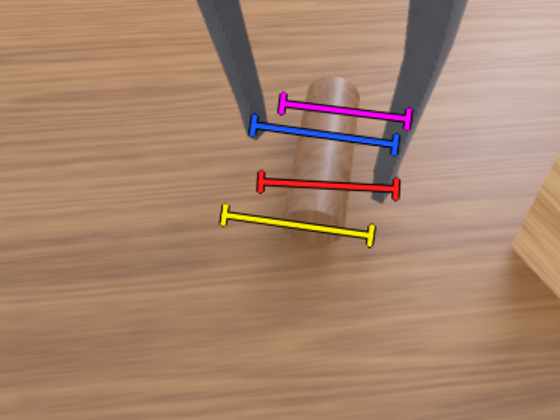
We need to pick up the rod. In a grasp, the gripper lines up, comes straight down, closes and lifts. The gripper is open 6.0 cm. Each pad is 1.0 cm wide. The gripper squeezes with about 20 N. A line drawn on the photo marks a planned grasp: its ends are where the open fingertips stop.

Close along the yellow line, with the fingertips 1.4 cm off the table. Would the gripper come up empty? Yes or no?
No
